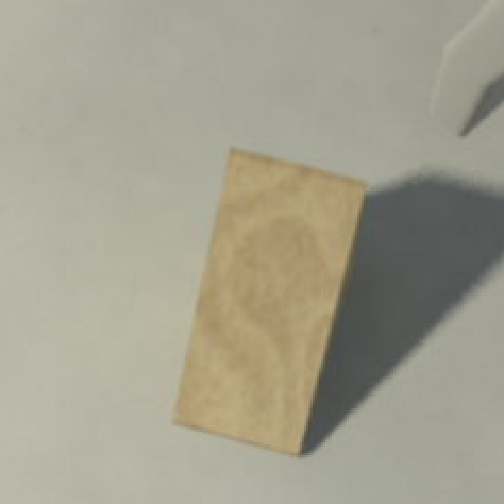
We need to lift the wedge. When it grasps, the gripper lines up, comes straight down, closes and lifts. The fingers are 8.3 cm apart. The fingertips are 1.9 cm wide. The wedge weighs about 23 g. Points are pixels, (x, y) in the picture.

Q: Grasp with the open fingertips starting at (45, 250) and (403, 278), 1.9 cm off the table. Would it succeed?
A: Yes
